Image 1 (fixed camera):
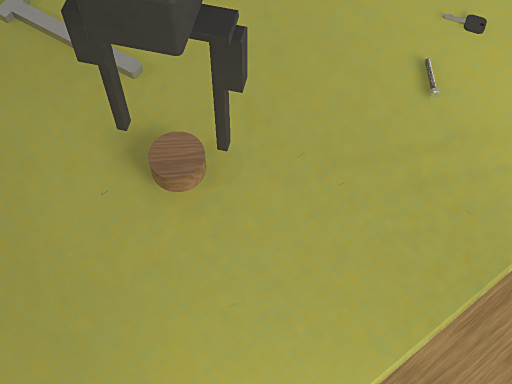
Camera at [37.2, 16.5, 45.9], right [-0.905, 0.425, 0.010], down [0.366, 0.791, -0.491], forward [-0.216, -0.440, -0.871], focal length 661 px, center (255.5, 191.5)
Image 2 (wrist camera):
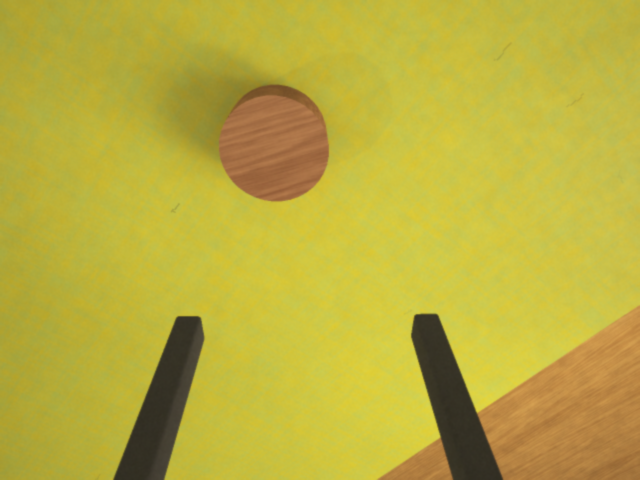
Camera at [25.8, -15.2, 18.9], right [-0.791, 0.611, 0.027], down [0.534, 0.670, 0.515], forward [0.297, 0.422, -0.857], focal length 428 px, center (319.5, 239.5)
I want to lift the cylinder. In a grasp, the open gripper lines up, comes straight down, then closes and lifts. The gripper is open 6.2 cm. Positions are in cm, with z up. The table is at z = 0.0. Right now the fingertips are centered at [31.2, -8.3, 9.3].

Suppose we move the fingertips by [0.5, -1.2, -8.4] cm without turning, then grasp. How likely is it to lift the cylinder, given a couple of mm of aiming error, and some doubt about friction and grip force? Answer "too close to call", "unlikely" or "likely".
unlikely

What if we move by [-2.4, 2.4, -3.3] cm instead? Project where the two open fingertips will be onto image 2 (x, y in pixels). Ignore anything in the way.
[315, 273] and [481, 272]

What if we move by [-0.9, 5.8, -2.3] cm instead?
[338, 361] and [494, 359]

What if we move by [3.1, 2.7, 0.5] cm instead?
[192, 429] and [378, 426]

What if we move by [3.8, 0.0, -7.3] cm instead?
[177, 258] and [310, 258]
